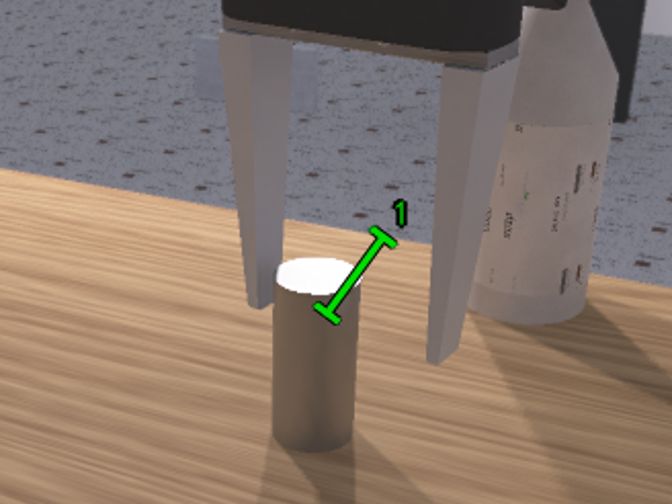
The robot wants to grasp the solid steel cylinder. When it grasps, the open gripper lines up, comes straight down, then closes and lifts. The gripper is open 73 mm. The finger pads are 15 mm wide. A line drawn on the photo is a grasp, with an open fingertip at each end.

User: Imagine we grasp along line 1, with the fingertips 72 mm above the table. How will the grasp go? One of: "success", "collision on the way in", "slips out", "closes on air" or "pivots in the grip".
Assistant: closes on air
